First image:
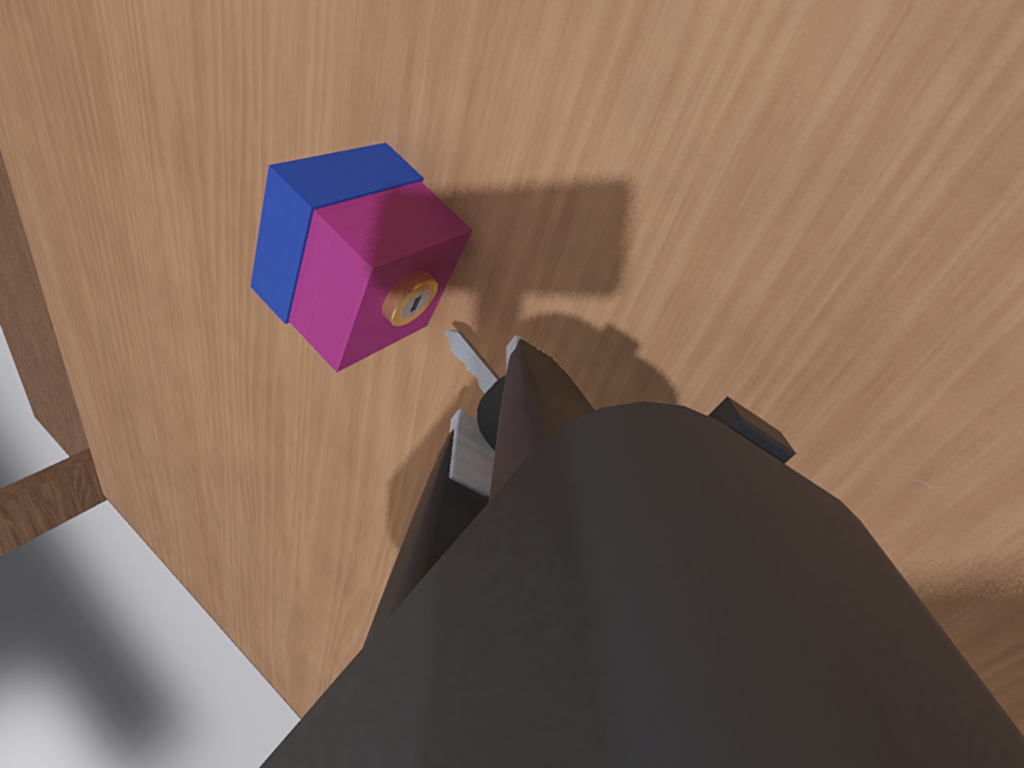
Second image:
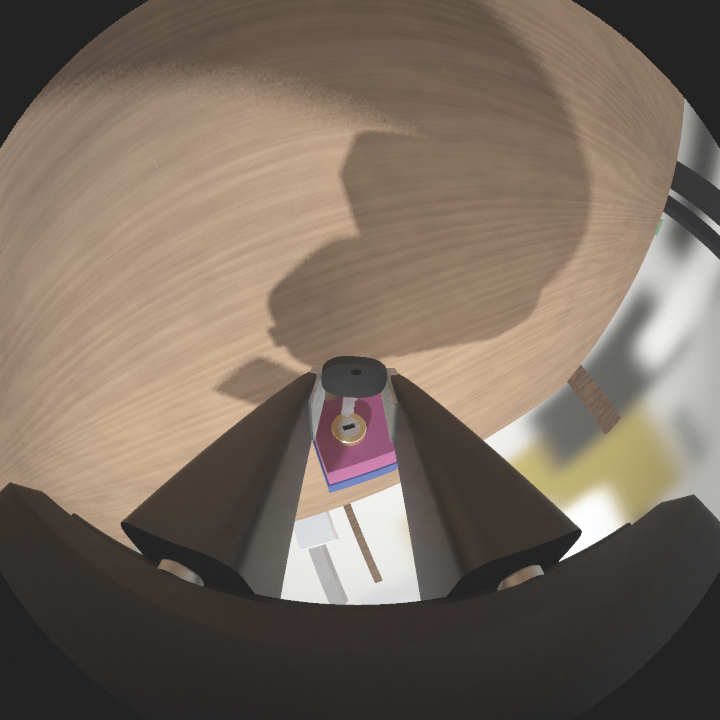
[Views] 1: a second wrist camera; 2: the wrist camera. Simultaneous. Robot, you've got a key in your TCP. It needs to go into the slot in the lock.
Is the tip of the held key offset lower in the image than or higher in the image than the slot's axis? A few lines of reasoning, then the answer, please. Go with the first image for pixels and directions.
Tip at [448, 332], slot at [415, 303]
Gap along the axis ≈ 14.4 mm
Pushed straight in, it lands at [417, 300]
Its miss has a component of 2.9 px toward the top of the picture
Scale that way ≈ 3.19 px/mm
Offset = 2.9 / 3.19 = 0.9 mm
Answer: higher
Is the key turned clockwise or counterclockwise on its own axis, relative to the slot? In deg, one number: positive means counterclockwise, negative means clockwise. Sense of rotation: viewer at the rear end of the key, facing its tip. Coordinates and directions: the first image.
-21
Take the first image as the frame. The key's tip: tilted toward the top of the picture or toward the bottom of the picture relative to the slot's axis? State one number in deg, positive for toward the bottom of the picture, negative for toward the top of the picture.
-5
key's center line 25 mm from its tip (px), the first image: [498, 392]
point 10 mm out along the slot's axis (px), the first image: [437, 325]
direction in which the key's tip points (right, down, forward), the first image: [-0.61, -0.74, 0.26]
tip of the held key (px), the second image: [347, 414]
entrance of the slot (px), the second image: [348, 426]
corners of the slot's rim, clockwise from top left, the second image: [342, 426], [353, 422], [355, 427], [344, 430]
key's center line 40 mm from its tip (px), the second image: [355, 372]
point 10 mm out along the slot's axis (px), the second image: [349, 418]
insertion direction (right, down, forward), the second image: [-0.06, 0.67, 0.74]
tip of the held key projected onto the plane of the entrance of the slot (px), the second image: [346, 427]
